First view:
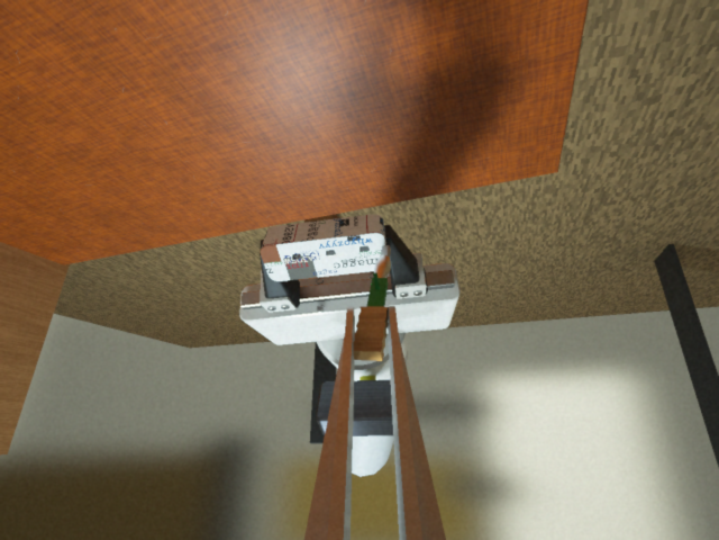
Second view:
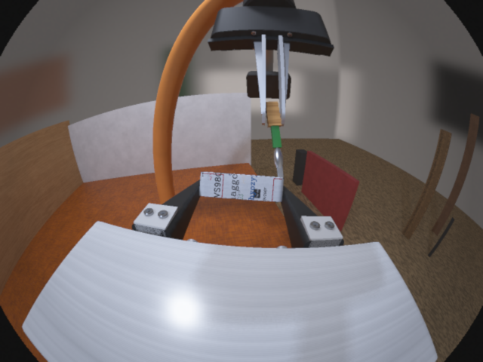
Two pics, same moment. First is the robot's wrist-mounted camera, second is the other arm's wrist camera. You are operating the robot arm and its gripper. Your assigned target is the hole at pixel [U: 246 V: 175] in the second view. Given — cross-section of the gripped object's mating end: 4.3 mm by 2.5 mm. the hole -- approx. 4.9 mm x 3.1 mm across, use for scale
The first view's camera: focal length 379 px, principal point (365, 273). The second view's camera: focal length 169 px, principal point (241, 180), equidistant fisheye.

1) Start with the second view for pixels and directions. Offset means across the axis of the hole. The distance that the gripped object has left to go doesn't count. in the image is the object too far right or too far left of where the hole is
too far right

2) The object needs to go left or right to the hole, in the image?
Left

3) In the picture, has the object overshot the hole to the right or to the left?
It has overshot to the right.

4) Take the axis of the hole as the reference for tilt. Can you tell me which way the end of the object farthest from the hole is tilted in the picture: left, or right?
Left

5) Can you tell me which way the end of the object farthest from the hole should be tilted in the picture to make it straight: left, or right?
Right

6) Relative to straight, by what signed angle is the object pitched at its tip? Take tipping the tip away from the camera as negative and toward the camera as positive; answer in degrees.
-2°

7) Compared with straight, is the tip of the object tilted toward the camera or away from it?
The tip is tilted 2° away from the camera.

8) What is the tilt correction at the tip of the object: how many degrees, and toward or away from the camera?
2° toward the camera
